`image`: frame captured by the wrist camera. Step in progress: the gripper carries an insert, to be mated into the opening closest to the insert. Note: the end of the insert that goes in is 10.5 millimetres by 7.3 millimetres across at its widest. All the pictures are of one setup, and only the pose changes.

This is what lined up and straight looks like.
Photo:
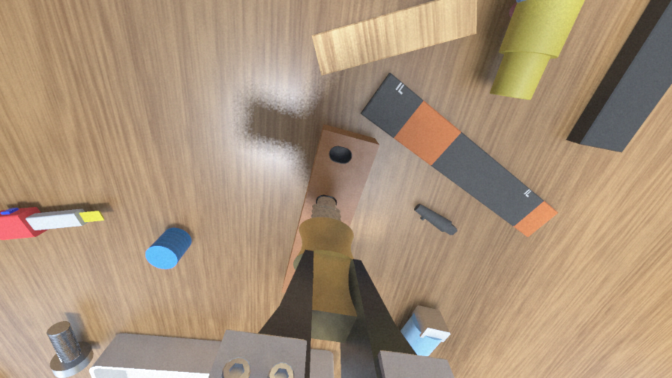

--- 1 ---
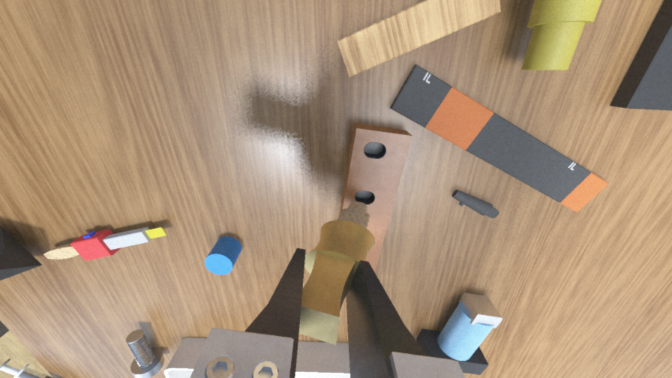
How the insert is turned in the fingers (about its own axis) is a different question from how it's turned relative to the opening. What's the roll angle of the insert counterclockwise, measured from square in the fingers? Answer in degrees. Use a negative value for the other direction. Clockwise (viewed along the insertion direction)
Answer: 11.7
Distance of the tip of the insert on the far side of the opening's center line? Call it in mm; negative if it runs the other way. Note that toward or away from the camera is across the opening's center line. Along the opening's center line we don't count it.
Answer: 1
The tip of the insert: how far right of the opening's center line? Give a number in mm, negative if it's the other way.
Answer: -5
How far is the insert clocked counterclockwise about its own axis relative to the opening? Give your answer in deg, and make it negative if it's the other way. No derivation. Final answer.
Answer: 3.3
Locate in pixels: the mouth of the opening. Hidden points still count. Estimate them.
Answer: (364, 197)
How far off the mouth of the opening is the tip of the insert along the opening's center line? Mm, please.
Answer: 8 mm

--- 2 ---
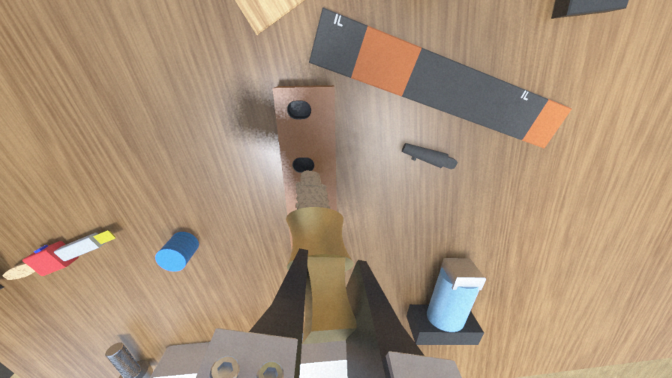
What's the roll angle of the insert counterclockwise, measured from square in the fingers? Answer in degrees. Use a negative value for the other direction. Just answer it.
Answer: -1.8
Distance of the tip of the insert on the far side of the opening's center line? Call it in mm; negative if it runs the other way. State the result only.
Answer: 2
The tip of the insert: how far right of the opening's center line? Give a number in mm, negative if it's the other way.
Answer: 5
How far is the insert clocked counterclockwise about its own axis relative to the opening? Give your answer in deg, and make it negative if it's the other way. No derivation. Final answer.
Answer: -16.6
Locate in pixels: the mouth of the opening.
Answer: (303, 165)
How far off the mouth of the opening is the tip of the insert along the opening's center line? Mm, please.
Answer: 9 mm

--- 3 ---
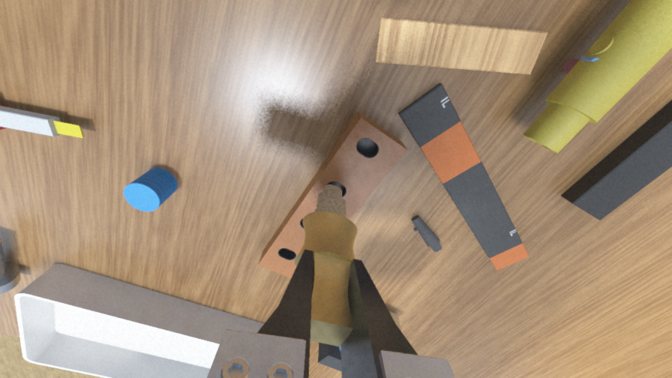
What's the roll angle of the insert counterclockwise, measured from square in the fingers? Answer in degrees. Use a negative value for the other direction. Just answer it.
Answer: -5.2
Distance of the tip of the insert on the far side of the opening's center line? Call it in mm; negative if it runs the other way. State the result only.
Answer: 0
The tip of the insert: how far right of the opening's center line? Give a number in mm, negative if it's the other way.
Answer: -2
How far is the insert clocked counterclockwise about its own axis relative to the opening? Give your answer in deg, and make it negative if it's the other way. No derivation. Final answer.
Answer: 12.3
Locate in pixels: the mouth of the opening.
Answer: (336, 189)
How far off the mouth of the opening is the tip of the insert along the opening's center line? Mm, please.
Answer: 1 mm
